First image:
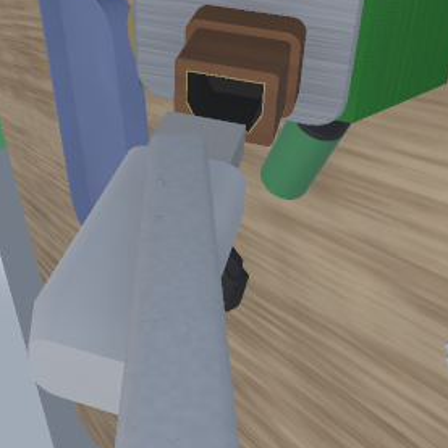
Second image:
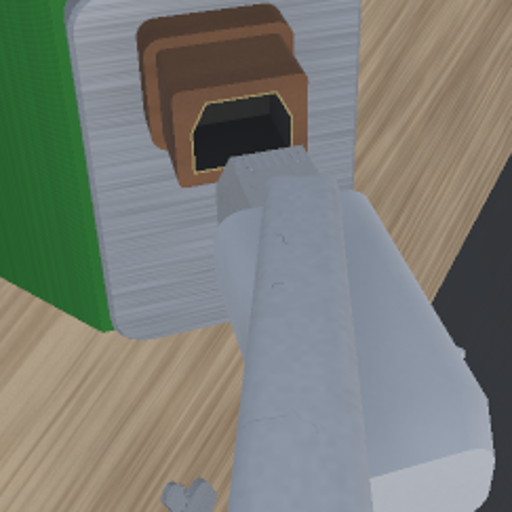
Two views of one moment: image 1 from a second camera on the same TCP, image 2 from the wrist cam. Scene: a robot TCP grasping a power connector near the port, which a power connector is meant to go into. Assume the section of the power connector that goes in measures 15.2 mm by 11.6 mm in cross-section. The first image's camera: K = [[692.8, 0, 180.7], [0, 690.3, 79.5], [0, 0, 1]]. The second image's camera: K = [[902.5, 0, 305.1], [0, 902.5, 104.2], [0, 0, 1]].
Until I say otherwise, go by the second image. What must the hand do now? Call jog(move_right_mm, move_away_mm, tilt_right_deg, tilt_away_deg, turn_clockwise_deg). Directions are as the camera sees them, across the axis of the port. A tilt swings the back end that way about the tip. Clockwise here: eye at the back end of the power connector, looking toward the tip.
jog(0.0, 0.0, 0, 0, 0)
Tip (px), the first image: (205, 141)
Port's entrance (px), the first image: (224, 102)
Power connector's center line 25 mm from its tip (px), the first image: (162, 230)
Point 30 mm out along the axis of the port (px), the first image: (179, 195)
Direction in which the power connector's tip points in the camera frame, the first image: [0.30, -0.50, 0.81]
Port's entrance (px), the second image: (242, 131)
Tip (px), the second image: (266, 182)
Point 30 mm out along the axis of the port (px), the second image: (299, 253)
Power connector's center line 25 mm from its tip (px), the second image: (321, 301)
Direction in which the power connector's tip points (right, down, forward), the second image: [-0.30, -0.52, 0.80]
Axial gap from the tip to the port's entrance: 14 mm
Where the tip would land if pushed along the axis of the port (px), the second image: (242, 131)
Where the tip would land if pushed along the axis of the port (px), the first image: (224, 103)
